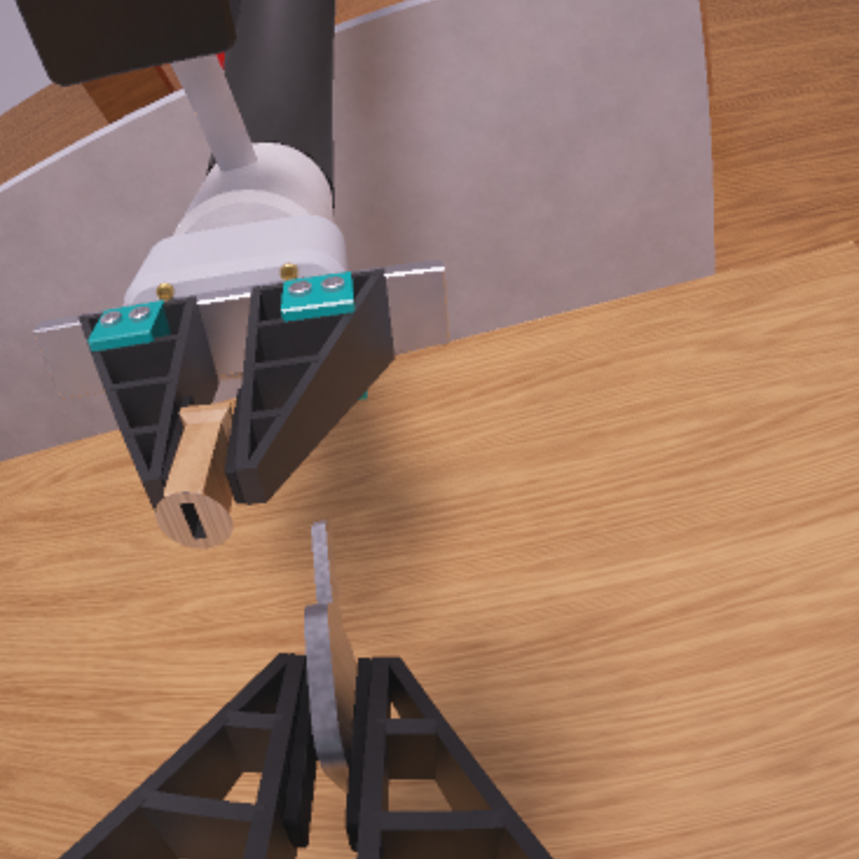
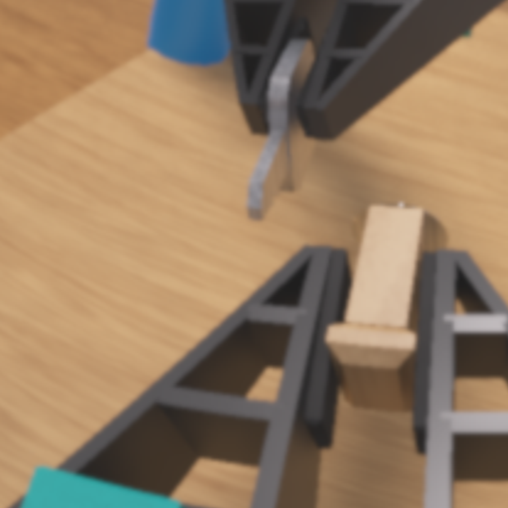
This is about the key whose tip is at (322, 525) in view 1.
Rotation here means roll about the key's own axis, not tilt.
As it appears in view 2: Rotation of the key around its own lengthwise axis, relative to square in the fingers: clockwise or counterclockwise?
clockwise
